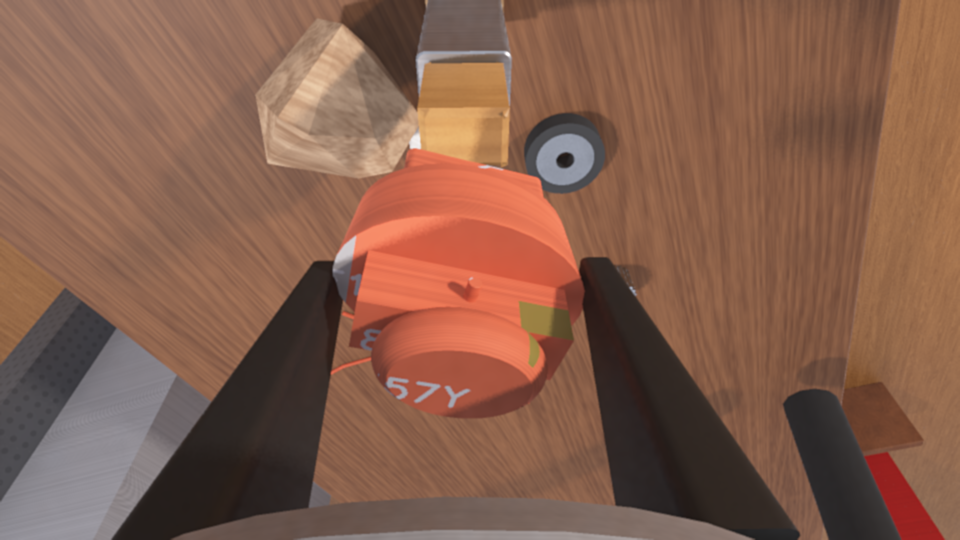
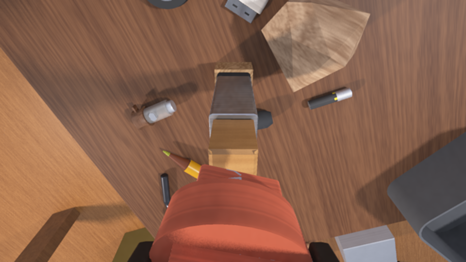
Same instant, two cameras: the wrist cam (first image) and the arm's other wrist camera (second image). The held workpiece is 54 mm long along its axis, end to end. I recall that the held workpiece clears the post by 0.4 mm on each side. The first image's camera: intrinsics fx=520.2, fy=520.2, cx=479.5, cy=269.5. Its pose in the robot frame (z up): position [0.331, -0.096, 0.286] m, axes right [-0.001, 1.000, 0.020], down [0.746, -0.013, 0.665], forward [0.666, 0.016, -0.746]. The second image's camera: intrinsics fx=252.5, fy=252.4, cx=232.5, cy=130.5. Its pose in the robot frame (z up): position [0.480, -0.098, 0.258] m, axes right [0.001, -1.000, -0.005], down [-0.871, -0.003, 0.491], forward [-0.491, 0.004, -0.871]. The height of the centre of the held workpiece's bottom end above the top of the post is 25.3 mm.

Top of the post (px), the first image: (464, 141)
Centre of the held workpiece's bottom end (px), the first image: (463, 205)
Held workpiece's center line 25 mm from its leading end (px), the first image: (462, 272)
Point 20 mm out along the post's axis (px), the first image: (464, 179)
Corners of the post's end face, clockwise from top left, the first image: (417, 112), (509, 111), (506, 167), (422, 168)
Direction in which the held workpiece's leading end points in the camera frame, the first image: [-0.01, -0.66, 0.75]
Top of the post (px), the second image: (233, 165)
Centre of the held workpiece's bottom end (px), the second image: (233, 194)
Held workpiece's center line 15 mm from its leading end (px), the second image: (233, 223)
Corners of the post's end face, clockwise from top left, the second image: (208, 151), (257, 151), (256, 178), (210, 178)
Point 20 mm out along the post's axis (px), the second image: (232, 193)
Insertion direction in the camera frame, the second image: [0.00, -0.49, 0.87]
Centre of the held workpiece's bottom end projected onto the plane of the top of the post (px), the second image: (233, 159)
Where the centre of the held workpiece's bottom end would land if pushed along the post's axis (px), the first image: (464, 154)
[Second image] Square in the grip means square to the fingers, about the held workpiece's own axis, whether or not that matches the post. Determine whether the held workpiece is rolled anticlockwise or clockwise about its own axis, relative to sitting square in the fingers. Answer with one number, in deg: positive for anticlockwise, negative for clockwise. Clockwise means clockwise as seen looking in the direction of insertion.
-16
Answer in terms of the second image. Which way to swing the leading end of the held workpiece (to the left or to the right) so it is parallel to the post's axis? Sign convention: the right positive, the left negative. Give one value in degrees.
0
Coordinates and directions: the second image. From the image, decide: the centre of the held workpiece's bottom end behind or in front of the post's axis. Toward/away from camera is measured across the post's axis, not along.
In front
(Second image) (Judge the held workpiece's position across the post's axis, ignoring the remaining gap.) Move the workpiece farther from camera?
Yes
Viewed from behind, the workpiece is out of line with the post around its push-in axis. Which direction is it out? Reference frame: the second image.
Clockwise
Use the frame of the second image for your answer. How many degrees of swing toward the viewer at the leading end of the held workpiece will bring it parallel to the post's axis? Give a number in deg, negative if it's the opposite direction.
0
